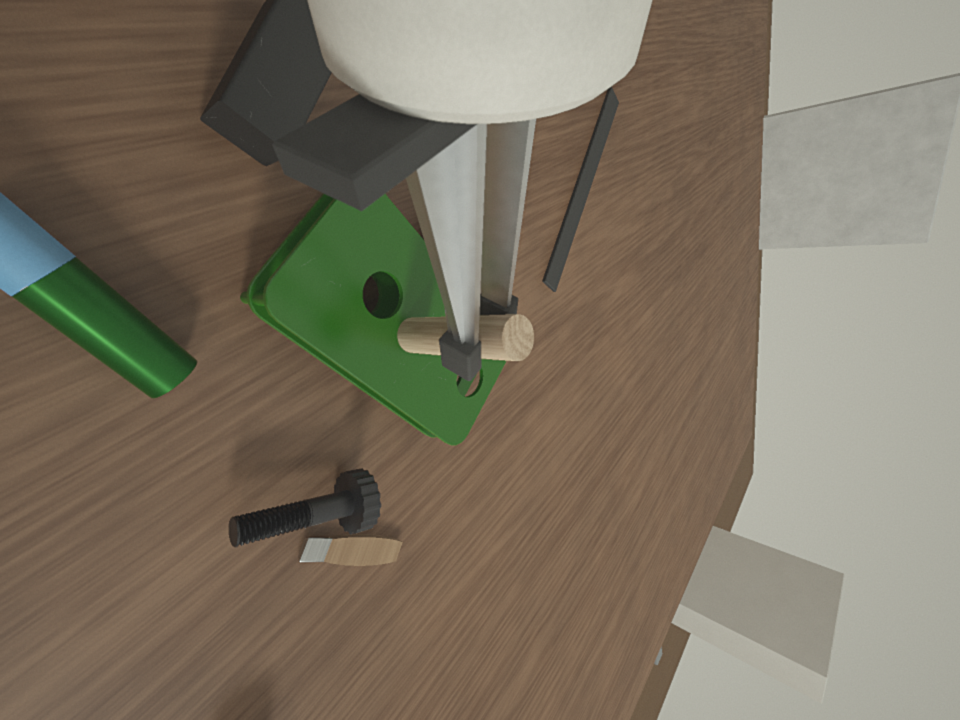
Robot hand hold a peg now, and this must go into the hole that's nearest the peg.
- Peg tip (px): [412, 335]
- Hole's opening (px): [383, 295]
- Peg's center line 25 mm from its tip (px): [446, 336]
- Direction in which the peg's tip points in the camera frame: [-0.67, -0.06, 0.74]
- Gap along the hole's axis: 1.1 mm
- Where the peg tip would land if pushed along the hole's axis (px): [411, 334]
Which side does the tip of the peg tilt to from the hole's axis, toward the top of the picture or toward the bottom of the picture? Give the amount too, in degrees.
4 degrees down
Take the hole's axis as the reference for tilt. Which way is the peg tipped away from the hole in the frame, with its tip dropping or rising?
dropping
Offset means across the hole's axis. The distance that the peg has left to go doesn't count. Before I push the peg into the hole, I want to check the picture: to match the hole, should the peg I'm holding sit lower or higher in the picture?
higher
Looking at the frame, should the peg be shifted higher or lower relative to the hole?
Higher
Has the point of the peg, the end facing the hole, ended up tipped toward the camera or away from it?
Away from it
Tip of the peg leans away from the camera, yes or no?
Yes
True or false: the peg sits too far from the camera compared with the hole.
True
